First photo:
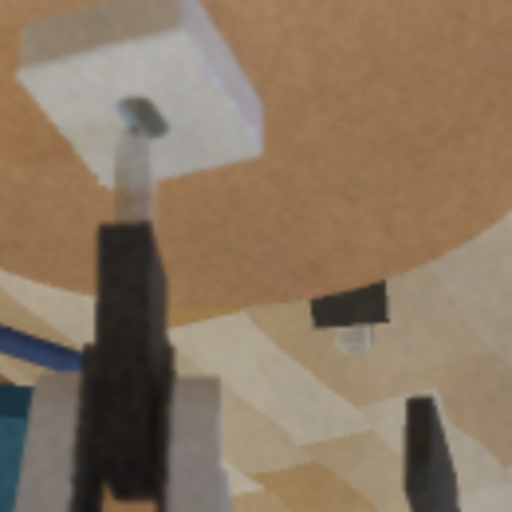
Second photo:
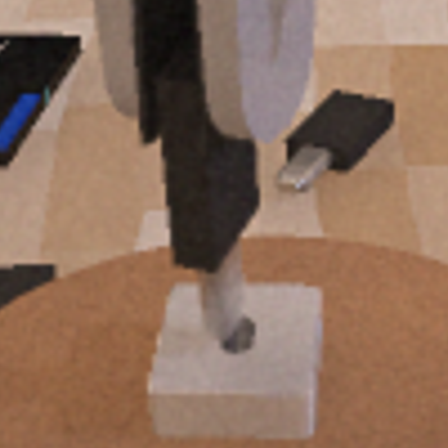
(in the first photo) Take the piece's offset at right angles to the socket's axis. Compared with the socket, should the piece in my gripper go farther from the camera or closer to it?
It should go closer to the camera.

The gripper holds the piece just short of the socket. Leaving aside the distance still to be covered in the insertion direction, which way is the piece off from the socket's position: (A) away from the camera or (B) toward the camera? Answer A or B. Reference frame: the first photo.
A

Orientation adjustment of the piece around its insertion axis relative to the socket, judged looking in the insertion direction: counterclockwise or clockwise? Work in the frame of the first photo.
counterclockwise

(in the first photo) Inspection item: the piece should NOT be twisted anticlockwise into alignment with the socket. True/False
False

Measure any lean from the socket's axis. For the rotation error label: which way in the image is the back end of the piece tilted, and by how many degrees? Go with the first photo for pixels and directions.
Right, 2°

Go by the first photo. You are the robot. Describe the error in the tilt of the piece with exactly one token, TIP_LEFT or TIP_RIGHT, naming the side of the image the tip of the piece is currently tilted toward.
TIP_LEFT

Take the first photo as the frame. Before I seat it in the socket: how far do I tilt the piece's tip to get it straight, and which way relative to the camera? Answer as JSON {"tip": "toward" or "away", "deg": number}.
{"tip": "away", "deg": 4}

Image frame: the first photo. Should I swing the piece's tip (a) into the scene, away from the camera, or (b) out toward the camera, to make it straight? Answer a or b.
a
